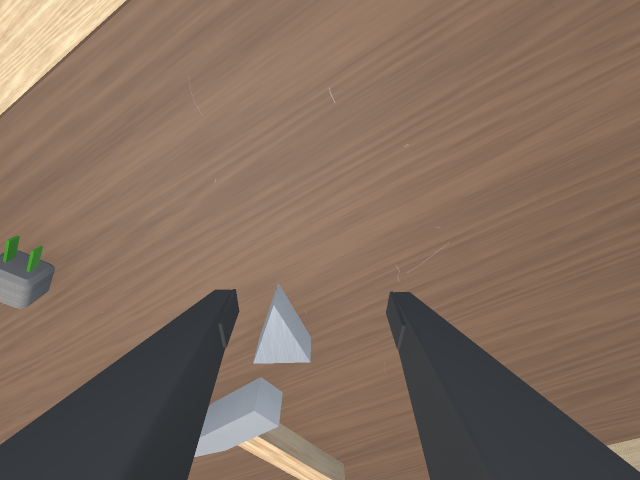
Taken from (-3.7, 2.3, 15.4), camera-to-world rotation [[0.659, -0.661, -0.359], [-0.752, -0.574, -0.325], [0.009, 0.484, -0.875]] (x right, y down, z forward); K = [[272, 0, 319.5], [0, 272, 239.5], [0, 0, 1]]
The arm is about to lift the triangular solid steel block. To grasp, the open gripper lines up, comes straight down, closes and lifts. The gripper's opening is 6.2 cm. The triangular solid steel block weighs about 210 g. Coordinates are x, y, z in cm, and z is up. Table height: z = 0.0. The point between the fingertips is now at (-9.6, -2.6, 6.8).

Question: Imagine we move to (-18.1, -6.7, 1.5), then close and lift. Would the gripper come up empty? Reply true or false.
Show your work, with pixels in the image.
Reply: Open fingertips: (239, 345) and (322, 346)
Their height above the table: 1.5 cm
Way in: clear.
The fingers overlap it by 0.8 cm from their tips.
Width at the pads: 4.0 cm
Once gripped, the pads press on it about 20° from head-on.
Weight: about 210 g
Center of mass: (281, 332), 1.1 cm horizontally from the middle of where it's gripped
The pads can hold that.
Answer: false

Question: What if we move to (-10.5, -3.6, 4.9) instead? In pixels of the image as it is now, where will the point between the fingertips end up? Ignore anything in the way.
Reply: (315, 295)

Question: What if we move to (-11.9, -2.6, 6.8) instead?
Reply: (279, 331)

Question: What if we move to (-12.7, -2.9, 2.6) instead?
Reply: (283, 284)

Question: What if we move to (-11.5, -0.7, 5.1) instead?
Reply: (256, 280)

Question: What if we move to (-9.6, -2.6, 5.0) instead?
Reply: (313, 274)

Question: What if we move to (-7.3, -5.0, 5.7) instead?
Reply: (386, 282)

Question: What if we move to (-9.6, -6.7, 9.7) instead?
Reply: (395, 407)

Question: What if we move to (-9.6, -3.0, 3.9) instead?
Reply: (319, 265)
